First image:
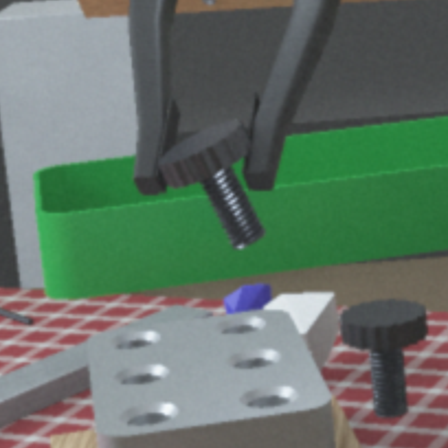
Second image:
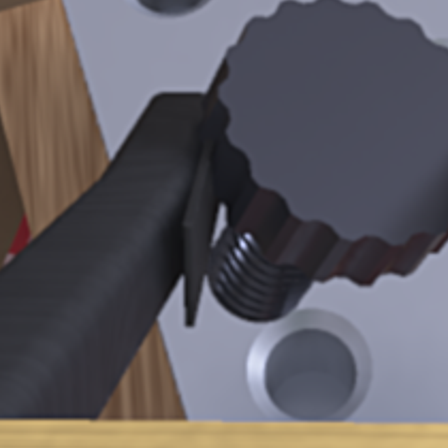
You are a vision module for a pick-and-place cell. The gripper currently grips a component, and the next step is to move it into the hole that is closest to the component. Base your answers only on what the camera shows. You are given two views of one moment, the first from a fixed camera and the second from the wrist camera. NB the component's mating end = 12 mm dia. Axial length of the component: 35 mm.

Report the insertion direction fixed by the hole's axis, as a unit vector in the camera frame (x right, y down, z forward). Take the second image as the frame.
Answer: [-0.03, 0.59, 0.81]

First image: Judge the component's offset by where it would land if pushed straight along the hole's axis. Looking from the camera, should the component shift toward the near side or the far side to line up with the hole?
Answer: Far side

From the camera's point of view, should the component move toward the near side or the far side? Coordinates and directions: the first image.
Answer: Toward the far side.

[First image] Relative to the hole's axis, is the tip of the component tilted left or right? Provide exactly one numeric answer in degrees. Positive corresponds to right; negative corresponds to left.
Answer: +21

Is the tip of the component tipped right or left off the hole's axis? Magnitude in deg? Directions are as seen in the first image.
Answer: Right, 21°

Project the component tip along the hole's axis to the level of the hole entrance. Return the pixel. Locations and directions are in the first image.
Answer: (258, 325)

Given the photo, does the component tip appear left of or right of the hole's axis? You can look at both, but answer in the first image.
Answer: Right

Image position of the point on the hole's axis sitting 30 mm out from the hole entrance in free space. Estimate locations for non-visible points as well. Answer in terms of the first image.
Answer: (230, 233)

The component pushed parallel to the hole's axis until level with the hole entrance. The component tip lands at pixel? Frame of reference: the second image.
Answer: (264, 362)

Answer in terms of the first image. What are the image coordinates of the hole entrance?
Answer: (240, 325)

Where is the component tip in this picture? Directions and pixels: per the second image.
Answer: (254, 277)

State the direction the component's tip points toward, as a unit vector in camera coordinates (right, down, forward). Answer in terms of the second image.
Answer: [-0.36, 0.63, 0.69]

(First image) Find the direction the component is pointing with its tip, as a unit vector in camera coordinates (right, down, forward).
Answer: [0.43, 0.88, 0.19]

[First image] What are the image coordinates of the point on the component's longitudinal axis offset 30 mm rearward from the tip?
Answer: (206, 155)

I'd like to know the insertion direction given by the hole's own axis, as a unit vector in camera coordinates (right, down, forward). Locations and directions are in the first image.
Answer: [0.09, 0.98, 0.18]

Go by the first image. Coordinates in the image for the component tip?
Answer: (249, 240)

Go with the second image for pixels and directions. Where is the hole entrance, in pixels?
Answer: (309, 368)

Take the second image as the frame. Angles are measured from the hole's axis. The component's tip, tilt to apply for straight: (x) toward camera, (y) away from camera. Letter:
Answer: y

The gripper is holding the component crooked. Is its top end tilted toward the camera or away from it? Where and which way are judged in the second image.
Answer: away

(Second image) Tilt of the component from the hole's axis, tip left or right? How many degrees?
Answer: Left, 20°
